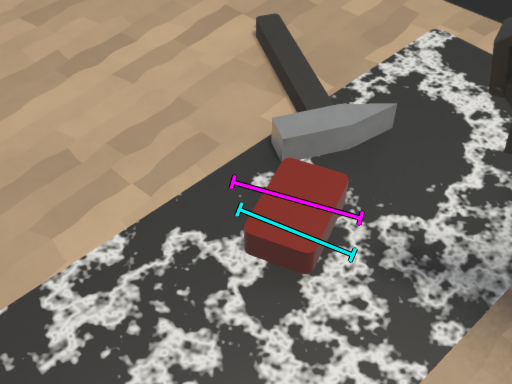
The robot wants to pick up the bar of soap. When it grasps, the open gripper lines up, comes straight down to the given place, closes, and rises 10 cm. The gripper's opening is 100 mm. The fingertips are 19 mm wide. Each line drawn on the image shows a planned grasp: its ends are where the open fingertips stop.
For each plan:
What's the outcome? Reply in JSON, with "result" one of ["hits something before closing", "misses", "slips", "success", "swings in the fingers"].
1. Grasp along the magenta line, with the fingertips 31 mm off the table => {"result": "misses"}
